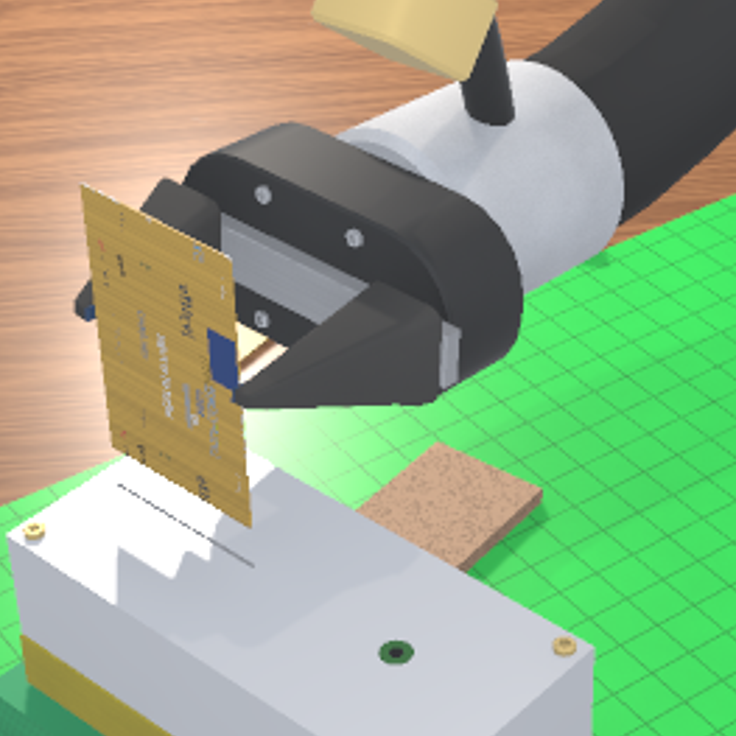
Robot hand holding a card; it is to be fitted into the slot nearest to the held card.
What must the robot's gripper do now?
It's lined up and straight, so push it straight in.
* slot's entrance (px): (183, 523)
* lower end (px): (180, 486)
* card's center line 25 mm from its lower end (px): (173, 413)
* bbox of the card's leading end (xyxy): [115, 447, 248, 527]
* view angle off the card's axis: 51°
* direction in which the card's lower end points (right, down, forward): [0.00, 0.82, 0.57]
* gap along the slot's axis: 13.3 mm
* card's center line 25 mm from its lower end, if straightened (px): (173, 413)
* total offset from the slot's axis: 0.2 mm
